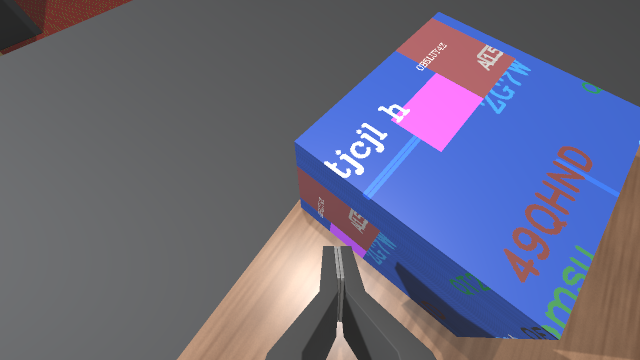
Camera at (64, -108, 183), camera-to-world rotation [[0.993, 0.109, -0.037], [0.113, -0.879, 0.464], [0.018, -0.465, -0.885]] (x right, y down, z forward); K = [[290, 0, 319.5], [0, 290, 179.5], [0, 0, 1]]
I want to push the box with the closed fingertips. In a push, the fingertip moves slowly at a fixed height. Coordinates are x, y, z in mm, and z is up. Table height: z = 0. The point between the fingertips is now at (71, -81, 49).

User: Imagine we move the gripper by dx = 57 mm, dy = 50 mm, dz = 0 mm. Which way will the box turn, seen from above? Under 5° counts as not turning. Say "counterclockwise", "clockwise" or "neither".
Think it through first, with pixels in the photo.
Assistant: The push goes from (336, 267) to (452, 182).
In the photo, it goes mostly right.
The center of mass is at (447, 168). Projected to the push's height, it's at (454, 158).
The push's line passes below the center of mass.
Pushing right, below the center of mass, turns it counterclockwise.
Answer: counterclockwise
